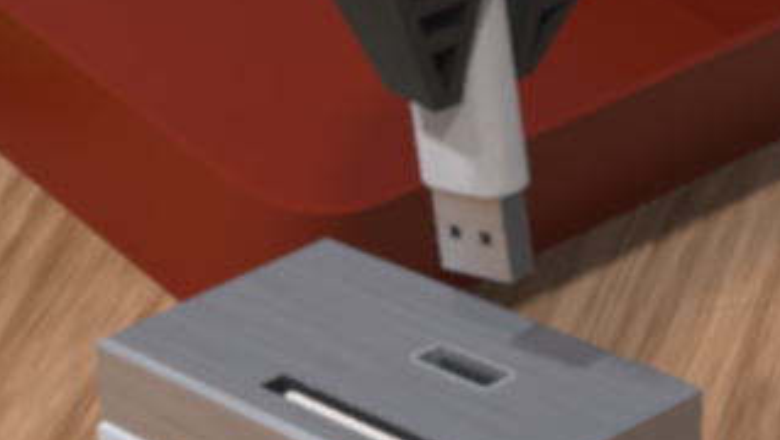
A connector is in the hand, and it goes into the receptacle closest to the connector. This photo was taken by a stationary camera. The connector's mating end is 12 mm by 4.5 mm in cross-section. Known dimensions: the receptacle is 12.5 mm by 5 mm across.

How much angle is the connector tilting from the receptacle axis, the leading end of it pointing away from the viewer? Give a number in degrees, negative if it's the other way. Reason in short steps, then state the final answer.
If it were straight, the connector would be seen about 64° from end-on
It's seen about 69° from end-on
Its tail end leans 69 - 64 = 5° away from the viewer, so its leading end points toward the viewer
Final answer: -5

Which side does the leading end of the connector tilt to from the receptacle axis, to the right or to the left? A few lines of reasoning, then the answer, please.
Leading end at [488, 270]
20 mm back along its center line: [467, 126]
If it were straight, that would be at [484, 129]
The difference has a component of 16.8 px to the left
At about 8.05 px/mm, that's 16.8 / 8.05 = 2.1 mm
Its tail end leans asin(2.1 / 20) = 6° that way, so its leading end points to the right
Final answer: right

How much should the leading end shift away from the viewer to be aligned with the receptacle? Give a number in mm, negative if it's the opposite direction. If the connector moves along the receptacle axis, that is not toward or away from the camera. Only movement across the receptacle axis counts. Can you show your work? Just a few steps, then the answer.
Leading end at [488, 270], receptacle at [462, 366]
Gap along the axis ≈ 15.5 mm
Pushed straight in, it lands at [490, 375]
Its miss has a component of 9.4 px toward the viewer
Scale that way ≈ 3.54 px/mm
Offset = 9.4 / 3.54 = 2.7 mm
Final answer: 2.7

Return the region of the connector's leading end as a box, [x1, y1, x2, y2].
[442, 256, 535, 284]

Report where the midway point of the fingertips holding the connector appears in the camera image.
[460, 81]

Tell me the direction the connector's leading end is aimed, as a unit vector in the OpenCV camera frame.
[0.20, 0.94, 0.28]

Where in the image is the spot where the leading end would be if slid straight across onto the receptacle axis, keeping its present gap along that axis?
[459, 261]
